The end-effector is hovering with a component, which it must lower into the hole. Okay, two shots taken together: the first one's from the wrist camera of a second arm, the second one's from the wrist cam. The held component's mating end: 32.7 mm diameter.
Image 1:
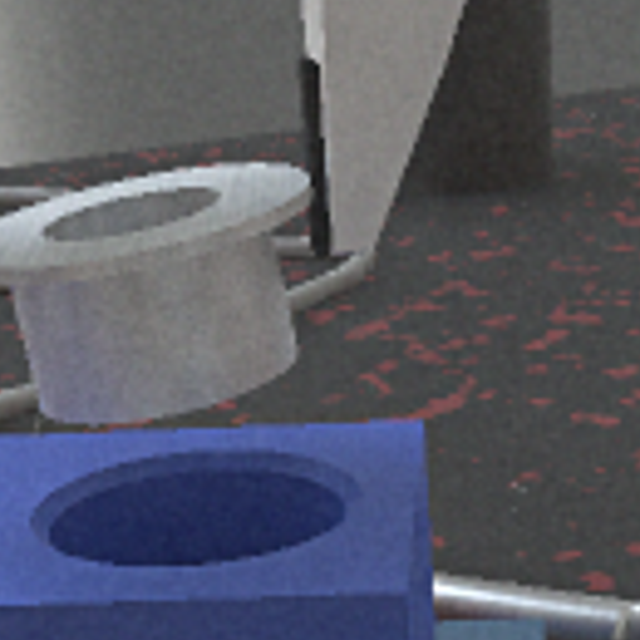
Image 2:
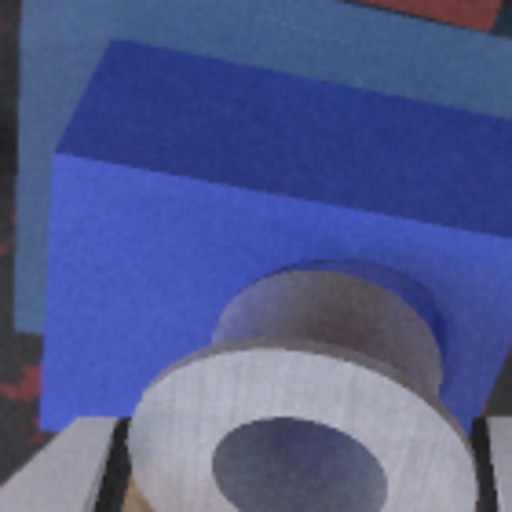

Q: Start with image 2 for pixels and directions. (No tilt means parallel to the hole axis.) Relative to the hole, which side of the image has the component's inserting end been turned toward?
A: Right
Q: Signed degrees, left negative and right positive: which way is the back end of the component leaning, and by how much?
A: -7°
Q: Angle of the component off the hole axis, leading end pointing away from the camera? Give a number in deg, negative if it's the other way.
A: 1
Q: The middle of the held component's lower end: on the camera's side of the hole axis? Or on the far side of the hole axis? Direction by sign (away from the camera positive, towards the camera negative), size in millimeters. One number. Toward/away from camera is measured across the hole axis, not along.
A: -12
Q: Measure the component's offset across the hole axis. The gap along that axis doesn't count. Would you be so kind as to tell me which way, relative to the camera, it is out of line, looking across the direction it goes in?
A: Toward the camera
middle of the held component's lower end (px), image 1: (169, 376)
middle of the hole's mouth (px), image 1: (196, 504)
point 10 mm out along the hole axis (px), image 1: (189, 425)
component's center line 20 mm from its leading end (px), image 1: (133, 222)
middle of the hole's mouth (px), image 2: (338, 354)
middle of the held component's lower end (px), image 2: (326, 359)
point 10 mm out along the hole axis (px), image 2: (336, 401)
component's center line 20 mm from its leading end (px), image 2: (300, 472)
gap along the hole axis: 13 mm
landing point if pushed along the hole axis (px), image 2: (329, 298)
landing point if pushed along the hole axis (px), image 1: (178, 473)
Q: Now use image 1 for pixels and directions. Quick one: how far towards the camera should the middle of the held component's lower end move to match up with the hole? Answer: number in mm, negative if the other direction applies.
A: 12
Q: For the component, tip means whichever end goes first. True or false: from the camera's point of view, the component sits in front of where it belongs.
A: False
